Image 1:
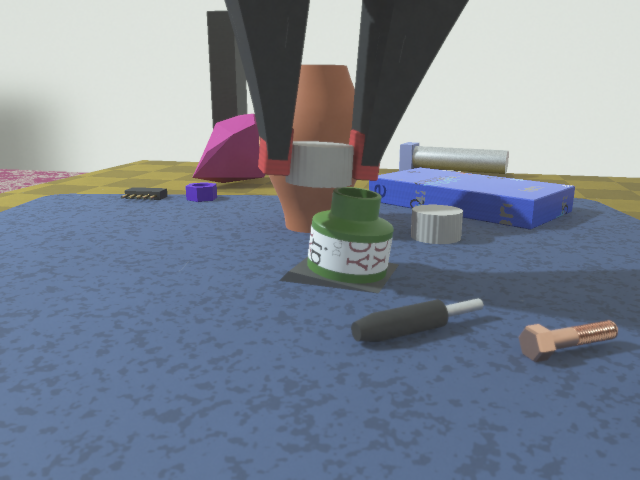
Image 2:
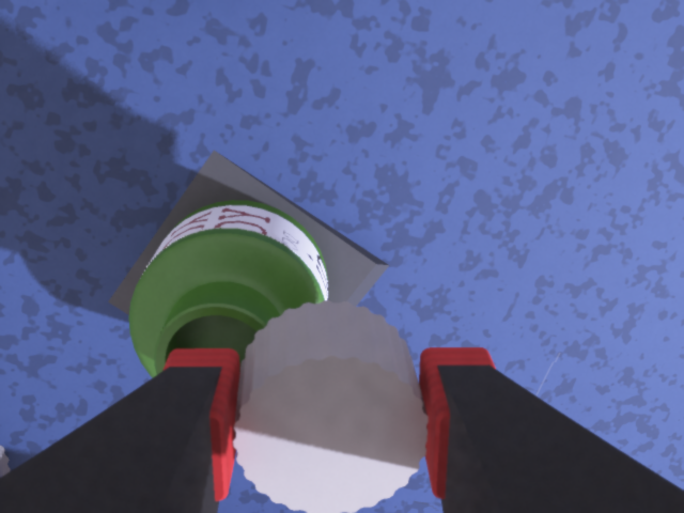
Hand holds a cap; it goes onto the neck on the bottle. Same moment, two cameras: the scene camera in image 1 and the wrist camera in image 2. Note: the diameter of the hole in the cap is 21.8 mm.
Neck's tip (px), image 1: x=357, y=192
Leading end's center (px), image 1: x=318, y=182
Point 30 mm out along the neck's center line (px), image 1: x=367, y=119
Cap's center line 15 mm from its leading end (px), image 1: x=320, y=144
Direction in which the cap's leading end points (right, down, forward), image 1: [-0.05, 0.96, 0.26]
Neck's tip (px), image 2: x=218, y=363
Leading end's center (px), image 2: x=327, y=377
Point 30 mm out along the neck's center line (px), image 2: x=183, y=483
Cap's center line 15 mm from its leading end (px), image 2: x=332, y=439
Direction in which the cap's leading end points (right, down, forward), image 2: [-0.06, -0.42, 0.91]
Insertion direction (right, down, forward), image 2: [-0.02, -0.34, 0.94]
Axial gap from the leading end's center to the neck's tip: 3 mm
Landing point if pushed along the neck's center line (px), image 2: x=327, y=366
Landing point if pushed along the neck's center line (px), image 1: x=317, y=190

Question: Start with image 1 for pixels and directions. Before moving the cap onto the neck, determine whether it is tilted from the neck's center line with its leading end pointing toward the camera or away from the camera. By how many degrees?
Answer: Toward, 3°

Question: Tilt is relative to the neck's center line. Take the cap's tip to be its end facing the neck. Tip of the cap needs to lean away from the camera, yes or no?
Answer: Yes

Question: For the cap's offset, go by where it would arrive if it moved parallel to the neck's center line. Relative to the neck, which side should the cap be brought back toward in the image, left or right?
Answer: Right

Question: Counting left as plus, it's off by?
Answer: 16 mm

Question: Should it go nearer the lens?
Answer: No

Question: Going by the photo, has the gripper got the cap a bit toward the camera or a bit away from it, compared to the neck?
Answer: A bit toward the camera, 5 mm.
